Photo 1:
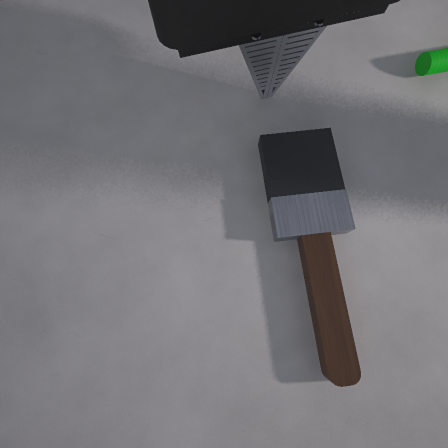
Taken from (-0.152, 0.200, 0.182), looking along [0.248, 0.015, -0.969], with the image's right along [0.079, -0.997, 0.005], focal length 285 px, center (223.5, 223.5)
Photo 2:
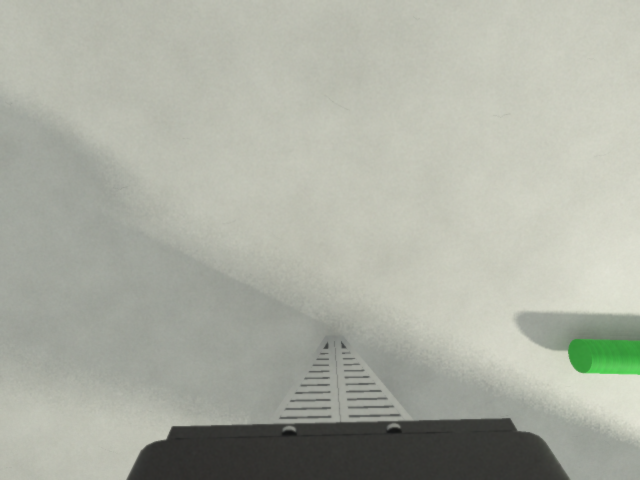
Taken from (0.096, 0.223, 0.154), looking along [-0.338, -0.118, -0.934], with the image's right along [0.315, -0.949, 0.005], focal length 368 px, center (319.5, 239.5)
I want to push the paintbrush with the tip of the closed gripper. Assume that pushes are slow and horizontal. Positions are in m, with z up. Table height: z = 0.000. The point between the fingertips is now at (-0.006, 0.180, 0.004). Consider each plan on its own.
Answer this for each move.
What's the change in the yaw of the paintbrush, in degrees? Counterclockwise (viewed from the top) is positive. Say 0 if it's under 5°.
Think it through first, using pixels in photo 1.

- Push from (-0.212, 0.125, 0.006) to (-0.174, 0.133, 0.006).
Center of mass: (311, 224)
Path: (350, 422) to (335, 346)
The line of the push goes through the center of mass.
That leaves almost no lever to turn it.
Answer: 0

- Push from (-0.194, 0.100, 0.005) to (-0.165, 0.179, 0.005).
Center of mass: (311, 224)
Path: (394, 390) to (256, 322)
Looking along the push, its line passes 0.069 m left of the center of mass.
Pushing on the left turns it clockwise.
Answer: -36

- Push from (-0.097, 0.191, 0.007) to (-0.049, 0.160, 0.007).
Center of mass: (311, 224)
Path: (242, 210) to (292, 146)
Looking along the push, its line passes 0.040 m left of the center of mass.
Pushing on the left turns it clockwise.
Answer: -17

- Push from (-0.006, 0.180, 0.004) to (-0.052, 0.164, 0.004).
Center of mass: (311, 224)
Path: (264, 94) to (285, 152)
Looking along the push, its line passes 0.001 m left of the center of mass.
That leaves almost no lever to turn it.
Answer: 0

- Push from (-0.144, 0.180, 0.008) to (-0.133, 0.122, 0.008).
Center of mass: (311, 224)
Path: (256, 286) to (352, 275)
Looking along the push, its line passes 0.034 m right of the center of mass.
Pushing on the right turns it counterclockwise.
Answer: 25
